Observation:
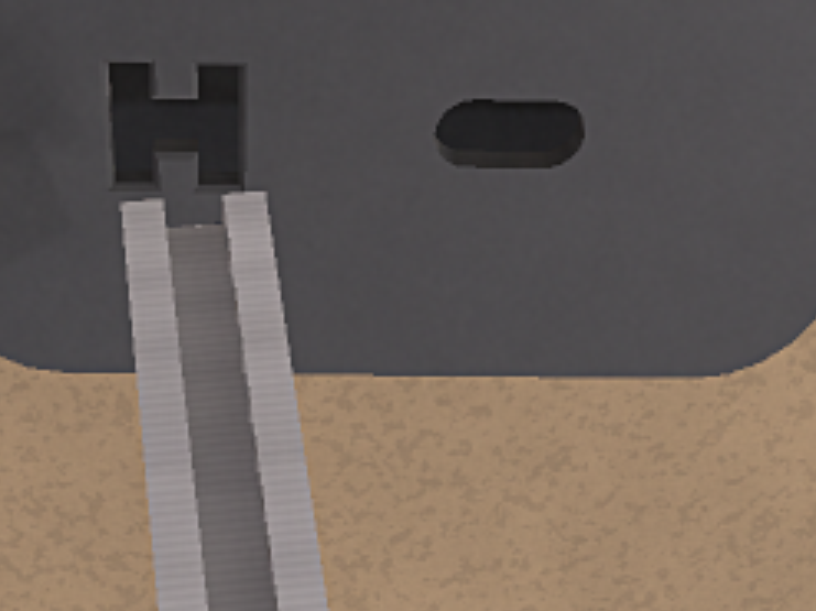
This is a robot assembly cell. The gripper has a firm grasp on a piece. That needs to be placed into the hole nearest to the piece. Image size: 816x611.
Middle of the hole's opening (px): (174,129)
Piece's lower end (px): (195,240)
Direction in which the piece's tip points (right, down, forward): [-0.12, -0.89, 0.44]
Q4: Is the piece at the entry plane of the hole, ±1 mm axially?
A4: No
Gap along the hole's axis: 15 mm
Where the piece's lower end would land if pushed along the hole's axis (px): (198,125)
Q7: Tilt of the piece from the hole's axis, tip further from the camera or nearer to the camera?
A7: Nearer
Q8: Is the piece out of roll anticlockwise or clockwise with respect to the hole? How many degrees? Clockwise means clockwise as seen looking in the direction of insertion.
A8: 2° anticlockwise
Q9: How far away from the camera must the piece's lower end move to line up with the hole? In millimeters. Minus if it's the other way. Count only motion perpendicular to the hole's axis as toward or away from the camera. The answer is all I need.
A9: 0
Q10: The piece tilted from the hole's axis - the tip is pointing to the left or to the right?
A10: Left
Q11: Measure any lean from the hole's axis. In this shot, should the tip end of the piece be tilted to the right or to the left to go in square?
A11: It should be tilted to the right.
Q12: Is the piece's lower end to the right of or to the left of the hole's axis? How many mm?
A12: 2 mm right
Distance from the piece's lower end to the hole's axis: 2 mm
